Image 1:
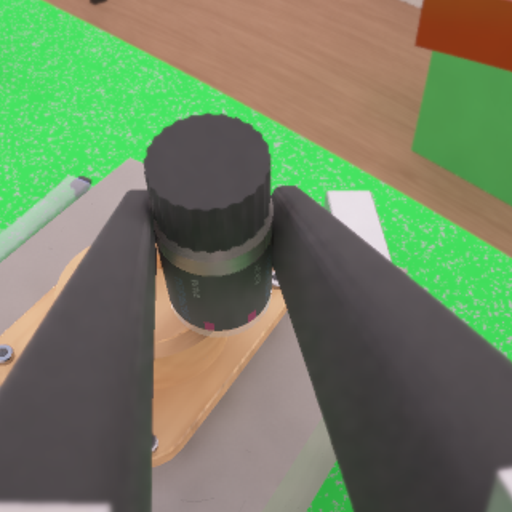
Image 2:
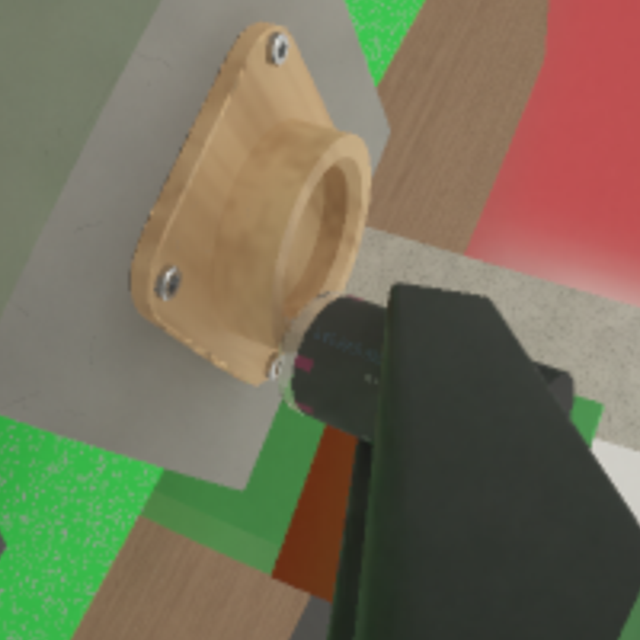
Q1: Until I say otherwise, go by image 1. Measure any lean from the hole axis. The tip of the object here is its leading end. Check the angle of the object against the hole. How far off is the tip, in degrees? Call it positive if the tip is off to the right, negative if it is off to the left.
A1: +5°
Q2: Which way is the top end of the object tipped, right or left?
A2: It's tipped left.
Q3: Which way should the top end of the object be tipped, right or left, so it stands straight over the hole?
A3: It should be tipped right.
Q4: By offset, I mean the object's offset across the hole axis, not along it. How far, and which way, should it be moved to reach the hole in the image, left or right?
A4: 17.2 mm left
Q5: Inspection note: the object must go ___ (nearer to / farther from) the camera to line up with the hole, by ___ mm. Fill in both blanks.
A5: Farther from, 4.7 mm
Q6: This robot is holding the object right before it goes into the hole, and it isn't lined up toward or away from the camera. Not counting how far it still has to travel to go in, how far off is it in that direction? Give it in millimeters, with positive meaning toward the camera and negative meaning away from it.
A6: +4.7 mm
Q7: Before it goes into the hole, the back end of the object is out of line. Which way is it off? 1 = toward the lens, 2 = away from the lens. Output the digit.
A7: 1
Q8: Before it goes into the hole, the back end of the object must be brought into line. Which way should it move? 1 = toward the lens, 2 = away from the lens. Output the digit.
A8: 2
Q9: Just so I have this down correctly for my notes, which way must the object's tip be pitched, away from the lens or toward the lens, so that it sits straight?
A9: Toward
